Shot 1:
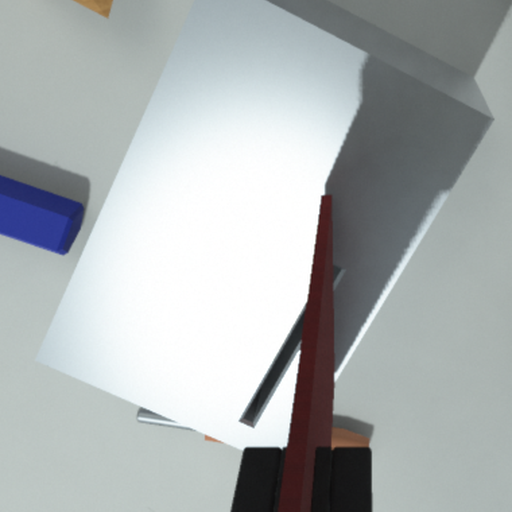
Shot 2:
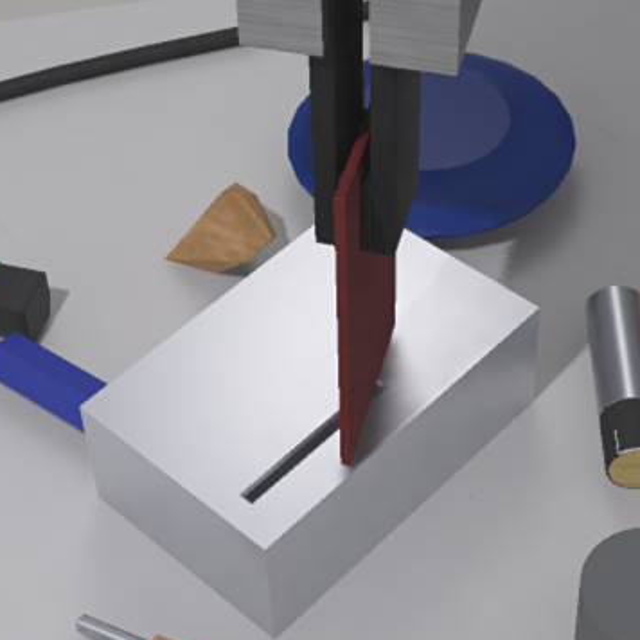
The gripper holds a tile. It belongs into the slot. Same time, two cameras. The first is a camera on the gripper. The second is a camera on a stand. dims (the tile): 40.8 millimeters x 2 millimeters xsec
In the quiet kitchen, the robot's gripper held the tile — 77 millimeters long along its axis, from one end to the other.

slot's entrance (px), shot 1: (289, 348)
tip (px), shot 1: (328, 291)
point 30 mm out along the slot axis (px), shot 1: (268, 453)
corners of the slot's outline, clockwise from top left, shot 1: (330, 265), (341, 270), (252, 425), (242, 420)
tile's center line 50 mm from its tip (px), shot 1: (311, 488)
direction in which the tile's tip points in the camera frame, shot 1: [0.00, -0.34, 0.94]
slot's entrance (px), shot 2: (315, 439)
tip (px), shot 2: (369, 392)
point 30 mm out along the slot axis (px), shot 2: (308, 343)
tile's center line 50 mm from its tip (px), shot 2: (367, 226)
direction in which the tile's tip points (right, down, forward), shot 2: [0.09, 0.73, 0.68]
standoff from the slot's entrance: 1.6 mm
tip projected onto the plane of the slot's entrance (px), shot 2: (369, 397)
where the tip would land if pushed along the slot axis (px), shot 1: (328, 287)
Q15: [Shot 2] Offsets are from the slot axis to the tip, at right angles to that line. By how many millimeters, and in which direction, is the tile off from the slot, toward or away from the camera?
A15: 11.1 mm away from the camera
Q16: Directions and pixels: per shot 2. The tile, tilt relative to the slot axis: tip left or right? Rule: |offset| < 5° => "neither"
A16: neither
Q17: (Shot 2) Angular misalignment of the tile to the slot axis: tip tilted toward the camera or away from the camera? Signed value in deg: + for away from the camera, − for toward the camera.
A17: 1
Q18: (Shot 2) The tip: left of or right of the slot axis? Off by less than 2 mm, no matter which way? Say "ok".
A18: right
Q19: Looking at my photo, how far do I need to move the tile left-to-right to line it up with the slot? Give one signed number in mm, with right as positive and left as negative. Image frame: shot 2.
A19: -11.8 mm
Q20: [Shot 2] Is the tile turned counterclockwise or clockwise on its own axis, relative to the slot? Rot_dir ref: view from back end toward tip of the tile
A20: counterclockwise
